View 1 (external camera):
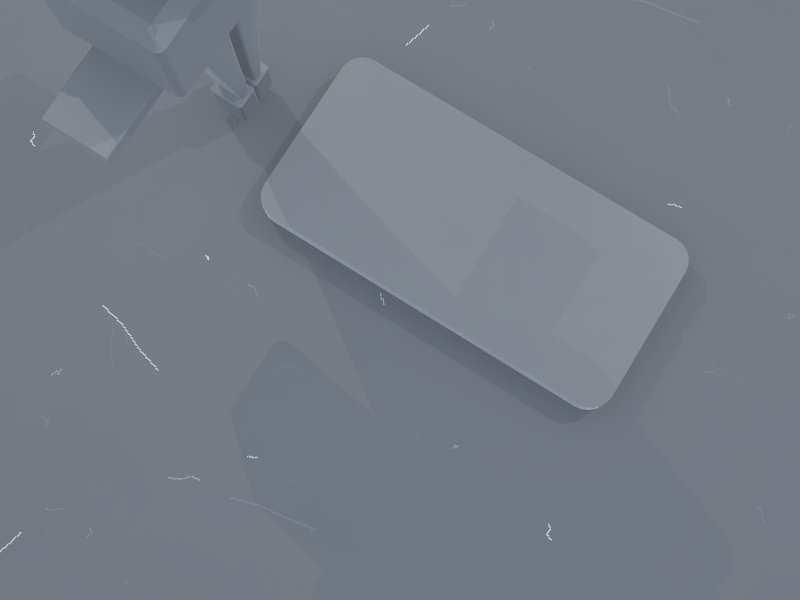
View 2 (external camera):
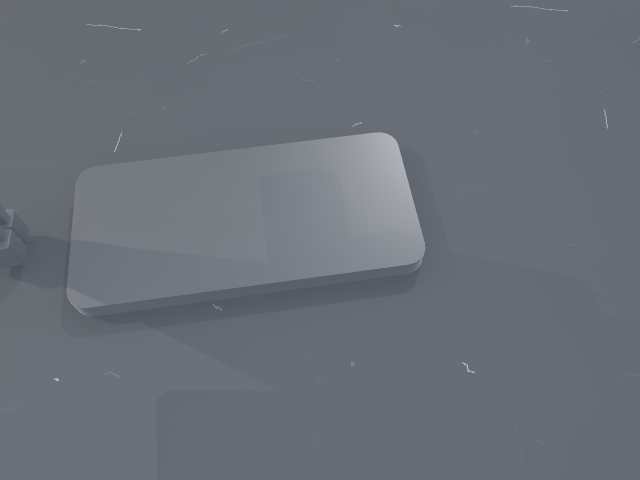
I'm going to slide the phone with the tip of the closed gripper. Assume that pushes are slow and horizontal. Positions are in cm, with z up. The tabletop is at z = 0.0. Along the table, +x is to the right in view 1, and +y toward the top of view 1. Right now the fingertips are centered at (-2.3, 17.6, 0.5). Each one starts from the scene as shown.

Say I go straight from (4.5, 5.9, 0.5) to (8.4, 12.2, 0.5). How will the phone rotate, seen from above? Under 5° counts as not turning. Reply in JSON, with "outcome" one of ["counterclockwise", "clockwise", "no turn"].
{"outcome": "counterclockwise"}

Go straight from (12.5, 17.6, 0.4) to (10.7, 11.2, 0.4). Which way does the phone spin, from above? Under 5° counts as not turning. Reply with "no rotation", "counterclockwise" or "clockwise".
clockwise

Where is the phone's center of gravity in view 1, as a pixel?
(472, 230)

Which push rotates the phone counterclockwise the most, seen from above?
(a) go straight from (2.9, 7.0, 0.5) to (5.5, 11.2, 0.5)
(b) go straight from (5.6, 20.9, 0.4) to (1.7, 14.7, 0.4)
(b)

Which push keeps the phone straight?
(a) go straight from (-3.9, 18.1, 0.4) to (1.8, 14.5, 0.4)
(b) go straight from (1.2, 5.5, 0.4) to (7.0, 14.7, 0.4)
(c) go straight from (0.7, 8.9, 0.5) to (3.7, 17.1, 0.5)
(a)

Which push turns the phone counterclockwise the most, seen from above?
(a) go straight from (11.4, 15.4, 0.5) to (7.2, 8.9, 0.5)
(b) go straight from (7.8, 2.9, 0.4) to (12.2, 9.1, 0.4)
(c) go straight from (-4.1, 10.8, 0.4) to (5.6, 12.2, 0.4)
(b)

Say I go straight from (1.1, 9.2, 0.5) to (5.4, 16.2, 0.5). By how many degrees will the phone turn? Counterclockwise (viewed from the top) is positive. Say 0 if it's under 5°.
-44

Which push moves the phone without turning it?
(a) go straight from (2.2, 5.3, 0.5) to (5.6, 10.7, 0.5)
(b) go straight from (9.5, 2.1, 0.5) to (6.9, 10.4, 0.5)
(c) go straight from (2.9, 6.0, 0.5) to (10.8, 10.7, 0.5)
(a)

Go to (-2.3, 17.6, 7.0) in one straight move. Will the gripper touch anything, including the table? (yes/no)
no
